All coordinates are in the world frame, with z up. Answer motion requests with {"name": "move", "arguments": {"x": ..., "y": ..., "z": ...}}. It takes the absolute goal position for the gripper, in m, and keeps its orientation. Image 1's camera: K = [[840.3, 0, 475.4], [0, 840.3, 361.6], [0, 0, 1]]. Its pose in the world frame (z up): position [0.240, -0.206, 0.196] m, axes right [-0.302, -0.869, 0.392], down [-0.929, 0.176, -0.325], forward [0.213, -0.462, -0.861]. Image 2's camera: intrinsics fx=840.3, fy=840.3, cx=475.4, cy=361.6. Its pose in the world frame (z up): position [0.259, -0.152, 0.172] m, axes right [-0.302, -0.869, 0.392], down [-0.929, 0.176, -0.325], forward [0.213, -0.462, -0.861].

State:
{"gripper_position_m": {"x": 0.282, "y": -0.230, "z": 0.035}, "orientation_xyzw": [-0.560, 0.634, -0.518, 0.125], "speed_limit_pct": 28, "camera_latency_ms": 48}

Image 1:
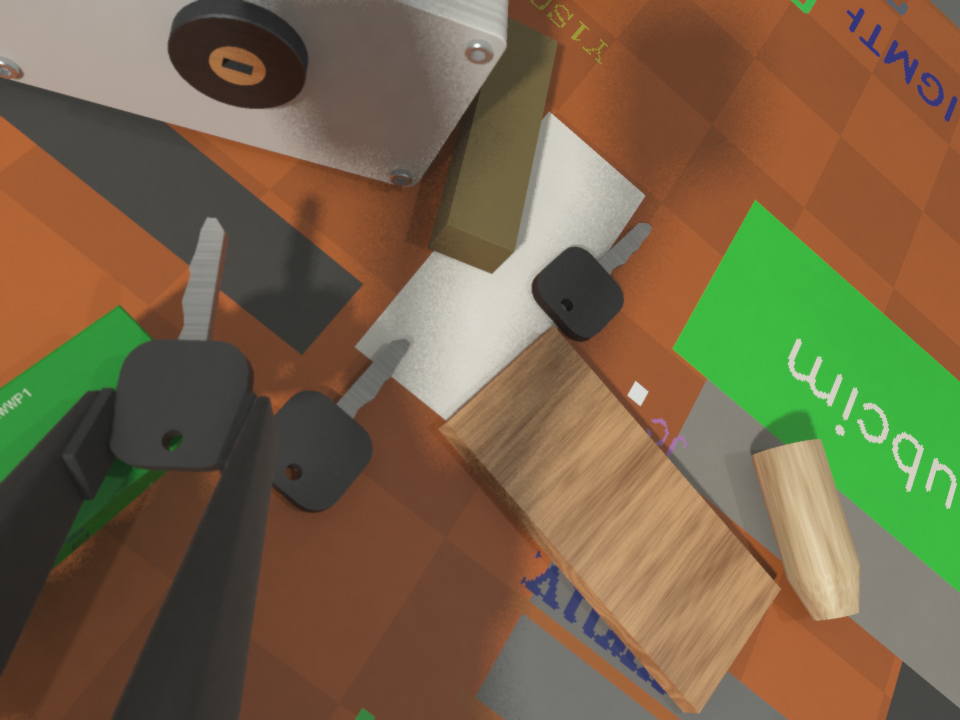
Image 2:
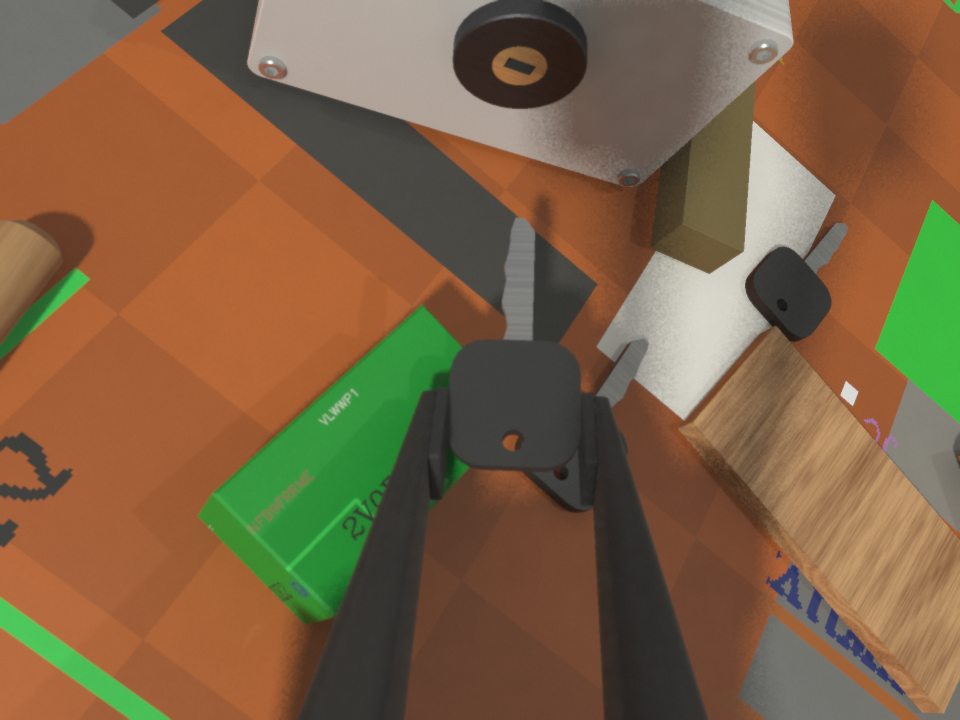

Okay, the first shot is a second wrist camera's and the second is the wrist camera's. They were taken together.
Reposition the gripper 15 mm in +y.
{"name": "move", "arguments": {"x": 0.282, "y": -0.215, "z": 0.035}}

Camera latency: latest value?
48 ms

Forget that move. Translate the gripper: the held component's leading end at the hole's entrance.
{"name": "move", "arguments": {"x": 0.319, "y": -0.244, "z": 0.035}}
